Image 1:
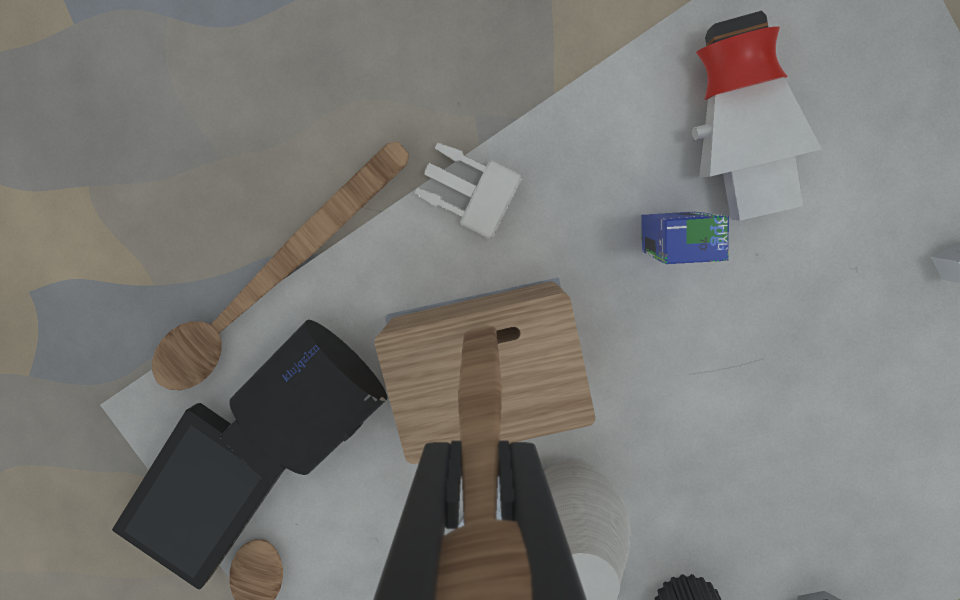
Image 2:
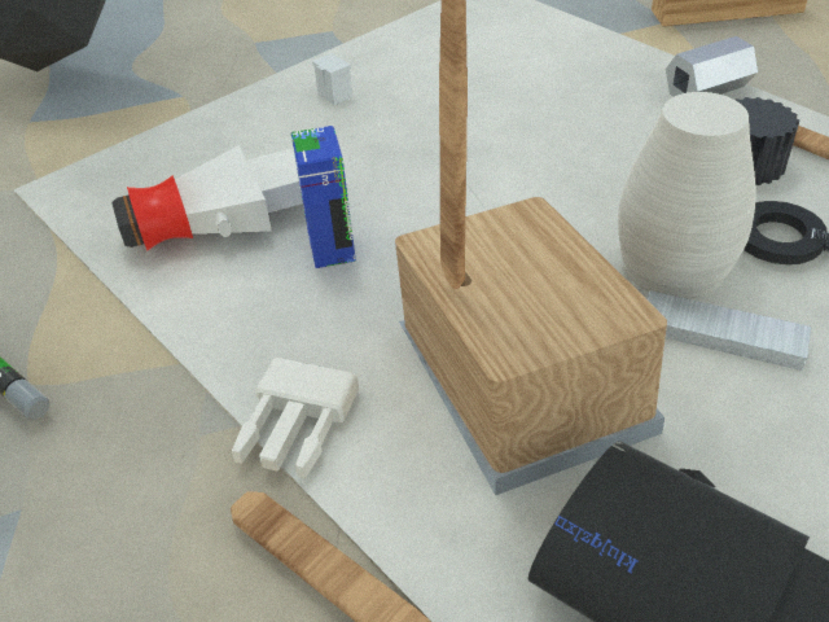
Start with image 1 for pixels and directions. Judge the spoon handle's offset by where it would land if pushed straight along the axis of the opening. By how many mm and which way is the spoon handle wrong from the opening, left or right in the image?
8.9 mm left
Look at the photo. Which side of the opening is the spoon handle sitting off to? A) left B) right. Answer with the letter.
A
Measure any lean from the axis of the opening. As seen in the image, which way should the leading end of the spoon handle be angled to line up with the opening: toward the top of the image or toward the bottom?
bottom
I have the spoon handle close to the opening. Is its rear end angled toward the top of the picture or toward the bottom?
Bottom
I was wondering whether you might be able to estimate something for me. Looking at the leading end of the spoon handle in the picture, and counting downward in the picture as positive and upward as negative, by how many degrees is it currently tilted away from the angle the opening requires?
-4°
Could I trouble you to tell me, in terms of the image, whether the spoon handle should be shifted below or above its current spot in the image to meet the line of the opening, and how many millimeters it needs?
Below, 3.0 mm
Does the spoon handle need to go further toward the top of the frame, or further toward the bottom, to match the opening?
Further toward the bottom
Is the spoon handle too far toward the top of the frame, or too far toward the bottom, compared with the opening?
Too far toward the top
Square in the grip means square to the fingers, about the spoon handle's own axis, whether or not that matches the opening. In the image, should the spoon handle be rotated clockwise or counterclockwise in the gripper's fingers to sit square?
clockwise
